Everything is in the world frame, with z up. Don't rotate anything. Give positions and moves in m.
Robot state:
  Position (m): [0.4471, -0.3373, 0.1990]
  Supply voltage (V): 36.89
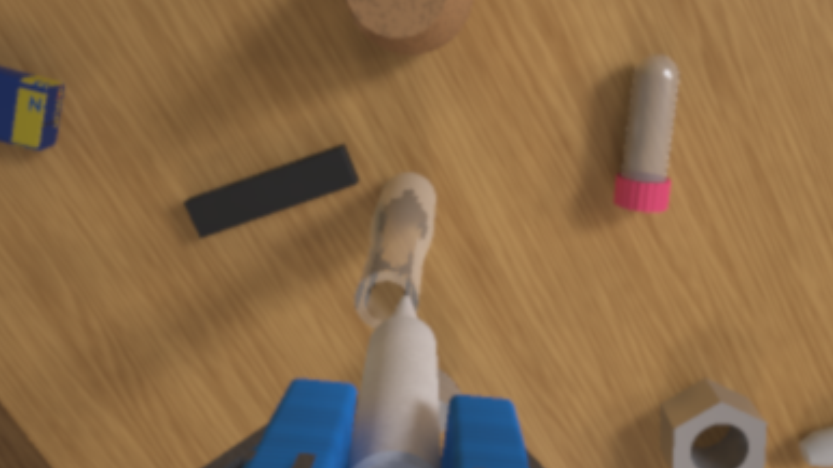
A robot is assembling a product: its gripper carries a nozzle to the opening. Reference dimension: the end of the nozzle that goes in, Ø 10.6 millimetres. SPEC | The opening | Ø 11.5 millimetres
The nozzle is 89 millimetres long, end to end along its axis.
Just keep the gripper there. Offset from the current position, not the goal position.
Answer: [0.0000, 0.0000, 0.0000]
